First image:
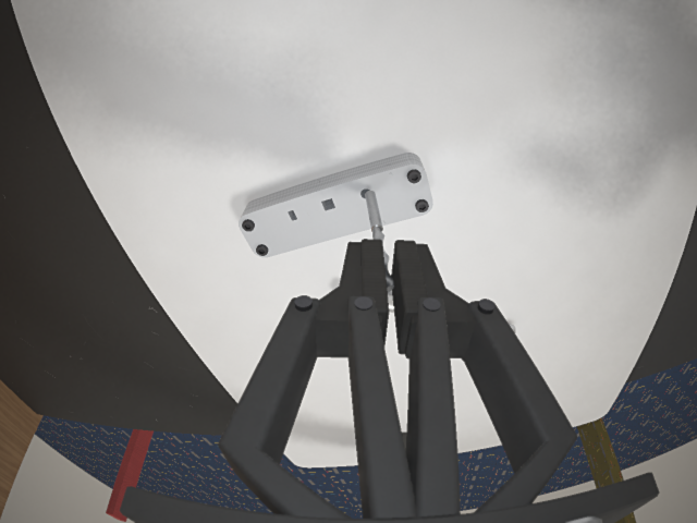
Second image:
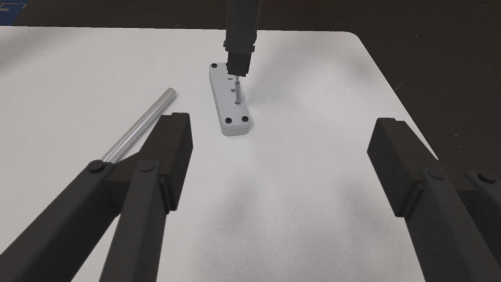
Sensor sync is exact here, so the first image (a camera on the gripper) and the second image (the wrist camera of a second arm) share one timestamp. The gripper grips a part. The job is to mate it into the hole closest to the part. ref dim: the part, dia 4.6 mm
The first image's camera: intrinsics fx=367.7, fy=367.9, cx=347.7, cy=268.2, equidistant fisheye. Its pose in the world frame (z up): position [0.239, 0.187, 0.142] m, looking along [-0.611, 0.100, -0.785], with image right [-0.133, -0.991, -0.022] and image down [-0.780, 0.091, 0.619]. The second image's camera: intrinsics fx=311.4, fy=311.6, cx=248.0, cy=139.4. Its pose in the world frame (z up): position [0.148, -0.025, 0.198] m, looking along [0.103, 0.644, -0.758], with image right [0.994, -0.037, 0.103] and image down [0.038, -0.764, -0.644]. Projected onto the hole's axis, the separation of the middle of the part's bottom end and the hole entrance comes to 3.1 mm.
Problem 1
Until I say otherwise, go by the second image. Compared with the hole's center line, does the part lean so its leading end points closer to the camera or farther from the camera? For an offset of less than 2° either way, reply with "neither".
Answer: farther
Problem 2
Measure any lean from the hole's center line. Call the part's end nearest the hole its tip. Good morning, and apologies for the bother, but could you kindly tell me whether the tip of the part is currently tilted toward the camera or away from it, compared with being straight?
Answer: Away
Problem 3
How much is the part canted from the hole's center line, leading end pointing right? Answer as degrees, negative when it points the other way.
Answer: 7.2
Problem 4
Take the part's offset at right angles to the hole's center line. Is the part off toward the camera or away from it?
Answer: toward
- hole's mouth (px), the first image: (366, 193)
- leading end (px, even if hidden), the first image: (370, 194)
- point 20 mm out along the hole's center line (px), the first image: (367, 216)
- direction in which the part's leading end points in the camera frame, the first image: [-0.07, -0.71, 0.70]
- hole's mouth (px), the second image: (237, 102)
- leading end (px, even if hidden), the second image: (238, 101)
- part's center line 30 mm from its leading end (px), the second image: (237, 77)
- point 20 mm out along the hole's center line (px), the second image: (239, 86)
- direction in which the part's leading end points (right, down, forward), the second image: [0.03, 0.59, 0.81]
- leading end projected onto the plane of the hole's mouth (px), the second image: (238, 104)
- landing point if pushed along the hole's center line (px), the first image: (369, 191)
